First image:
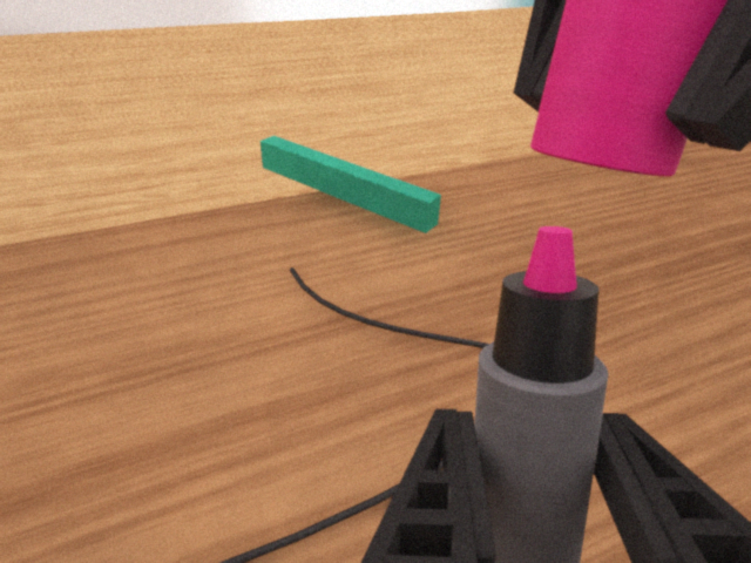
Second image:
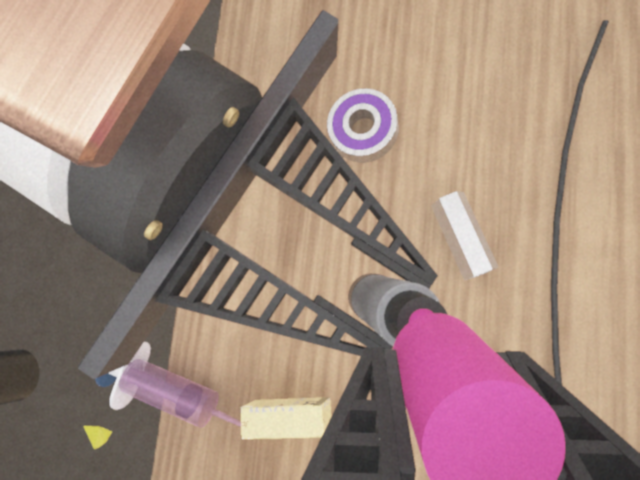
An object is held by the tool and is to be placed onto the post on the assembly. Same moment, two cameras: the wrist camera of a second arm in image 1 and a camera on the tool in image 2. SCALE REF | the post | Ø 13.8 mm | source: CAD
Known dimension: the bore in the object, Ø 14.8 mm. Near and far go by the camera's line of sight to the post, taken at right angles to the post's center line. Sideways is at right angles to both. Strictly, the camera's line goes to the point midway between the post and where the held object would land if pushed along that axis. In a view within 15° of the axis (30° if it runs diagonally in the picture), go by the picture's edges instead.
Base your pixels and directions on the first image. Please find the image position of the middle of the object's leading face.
(599, 161)

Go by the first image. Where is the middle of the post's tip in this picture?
(555, 229)

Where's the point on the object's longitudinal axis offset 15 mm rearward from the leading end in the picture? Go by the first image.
(638, 31)

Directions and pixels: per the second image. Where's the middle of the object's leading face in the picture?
(436, 356)

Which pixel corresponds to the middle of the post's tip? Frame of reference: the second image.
(433, 328)

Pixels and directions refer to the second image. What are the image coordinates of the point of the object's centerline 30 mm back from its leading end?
(483, 433)

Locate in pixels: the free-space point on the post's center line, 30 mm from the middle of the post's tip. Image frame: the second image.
(496, 361)

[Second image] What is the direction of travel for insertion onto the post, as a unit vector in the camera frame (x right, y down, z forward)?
[-0.07, 0.03, 1.00]

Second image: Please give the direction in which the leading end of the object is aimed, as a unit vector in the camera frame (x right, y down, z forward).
[0.04, -0.08, 1.00]

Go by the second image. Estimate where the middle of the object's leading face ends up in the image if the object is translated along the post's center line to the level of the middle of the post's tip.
(423, 347)

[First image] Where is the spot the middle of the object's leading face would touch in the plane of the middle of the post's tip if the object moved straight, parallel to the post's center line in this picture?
(590, 229)

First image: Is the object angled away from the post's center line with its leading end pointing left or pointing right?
left

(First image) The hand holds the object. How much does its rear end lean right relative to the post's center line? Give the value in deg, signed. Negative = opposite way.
+9

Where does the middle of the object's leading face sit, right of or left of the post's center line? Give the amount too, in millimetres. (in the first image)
right, 4 mm

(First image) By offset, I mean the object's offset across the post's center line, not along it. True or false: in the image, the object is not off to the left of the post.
True
